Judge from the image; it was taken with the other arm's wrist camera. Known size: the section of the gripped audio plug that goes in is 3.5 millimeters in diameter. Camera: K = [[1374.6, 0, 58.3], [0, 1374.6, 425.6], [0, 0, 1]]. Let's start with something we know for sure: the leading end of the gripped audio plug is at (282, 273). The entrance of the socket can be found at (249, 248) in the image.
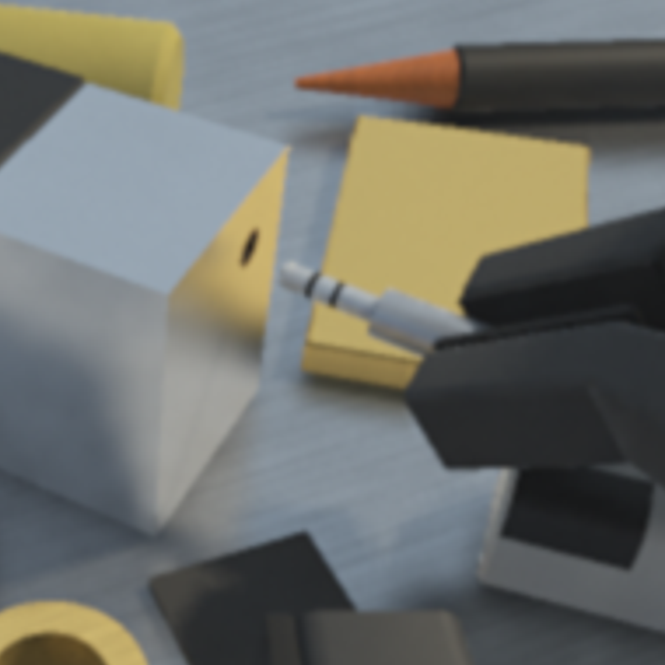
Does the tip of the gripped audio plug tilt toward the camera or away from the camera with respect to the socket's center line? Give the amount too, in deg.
Away, 3°

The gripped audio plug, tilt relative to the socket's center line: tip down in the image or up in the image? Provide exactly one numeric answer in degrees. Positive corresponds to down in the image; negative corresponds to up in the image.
-2

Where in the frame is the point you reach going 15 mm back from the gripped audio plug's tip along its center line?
(386, 315)

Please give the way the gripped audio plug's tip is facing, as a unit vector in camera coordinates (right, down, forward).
[-0.83, -0.40, 0.40]

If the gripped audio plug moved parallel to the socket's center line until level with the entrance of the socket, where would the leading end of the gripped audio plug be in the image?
(247, 261)
